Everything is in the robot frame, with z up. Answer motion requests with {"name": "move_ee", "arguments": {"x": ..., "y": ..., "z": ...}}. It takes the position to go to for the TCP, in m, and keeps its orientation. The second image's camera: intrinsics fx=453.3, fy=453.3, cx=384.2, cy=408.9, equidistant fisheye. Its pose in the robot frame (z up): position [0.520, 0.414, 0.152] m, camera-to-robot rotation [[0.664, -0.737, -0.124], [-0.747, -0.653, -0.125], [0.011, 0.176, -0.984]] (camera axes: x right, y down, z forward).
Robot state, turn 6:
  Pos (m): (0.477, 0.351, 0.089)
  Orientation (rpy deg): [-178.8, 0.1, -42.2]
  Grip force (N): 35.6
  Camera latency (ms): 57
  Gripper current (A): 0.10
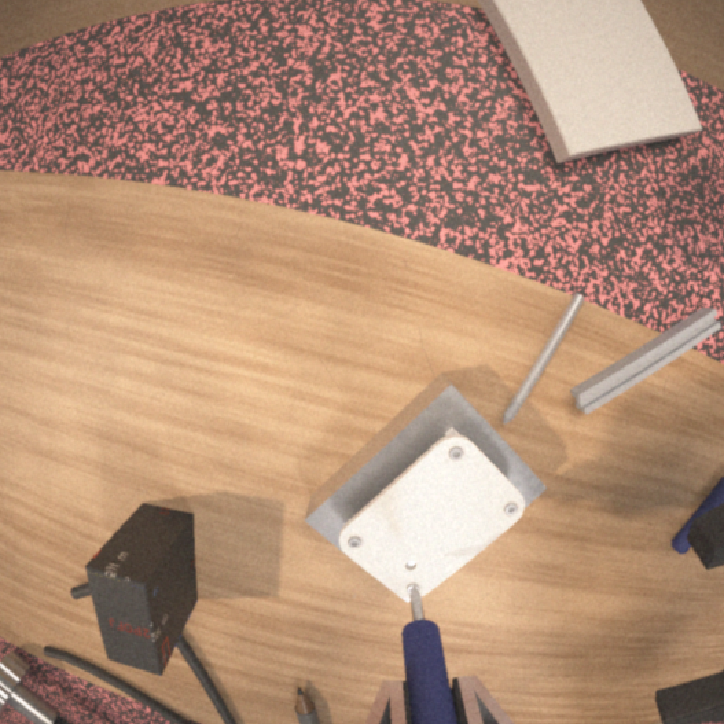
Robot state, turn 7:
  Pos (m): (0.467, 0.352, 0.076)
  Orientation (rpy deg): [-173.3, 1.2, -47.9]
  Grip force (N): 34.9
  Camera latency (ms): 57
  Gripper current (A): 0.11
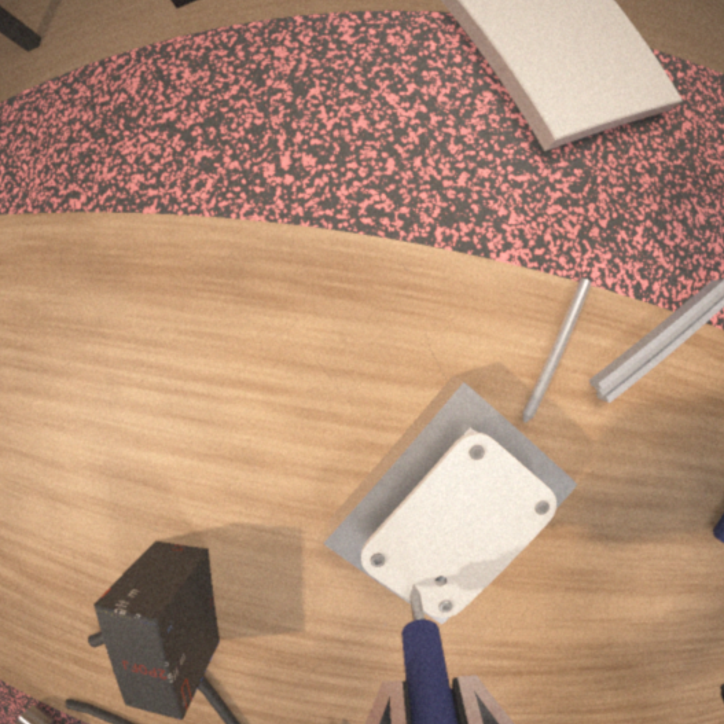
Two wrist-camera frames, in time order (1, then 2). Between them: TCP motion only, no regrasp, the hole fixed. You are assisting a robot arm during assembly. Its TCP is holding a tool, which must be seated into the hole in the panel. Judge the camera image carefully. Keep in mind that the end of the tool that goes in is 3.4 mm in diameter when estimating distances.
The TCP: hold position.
{"name": "move_ee", "arguments": {"x": 0.467, "y": 0.352, "z": 0.076}}

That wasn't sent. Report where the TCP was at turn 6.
(0.477, 0.351, 0.089)

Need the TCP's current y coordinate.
0.352 m
